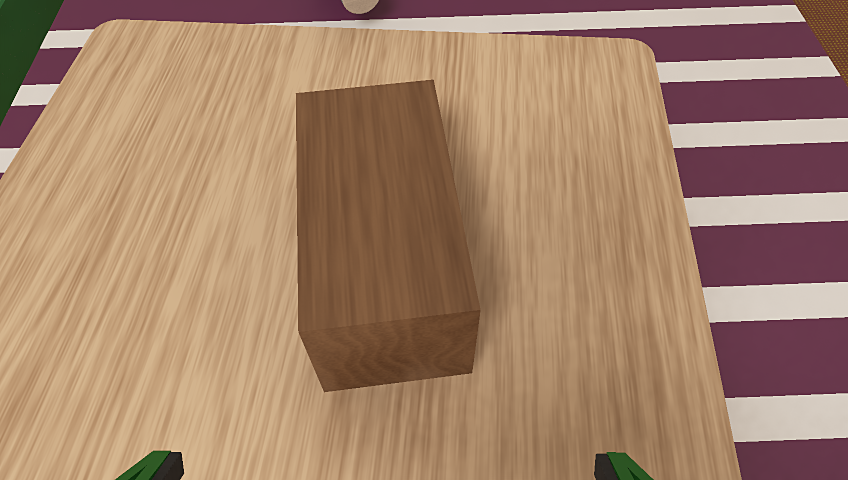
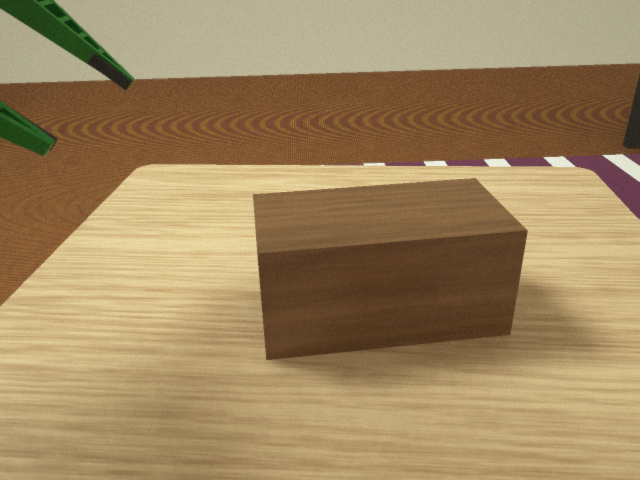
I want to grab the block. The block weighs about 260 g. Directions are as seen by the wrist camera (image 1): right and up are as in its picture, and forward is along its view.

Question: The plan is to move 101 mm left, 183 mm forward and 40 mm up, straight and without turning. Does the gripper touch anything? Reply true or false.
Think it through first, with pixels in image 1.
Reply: Path of the gripper's tip: (387, 462) to (213, 253)
Height above the table: 113 mm to -13 mm
After 96 mm, a finger hits the block at (397, 319).
Answer: true

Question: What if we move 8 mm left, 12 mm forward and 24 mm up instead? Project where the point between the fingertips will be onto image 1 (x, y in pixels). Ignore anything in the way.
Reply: (356, 342)

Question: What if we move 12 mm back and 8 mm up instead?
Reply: (384, 444)
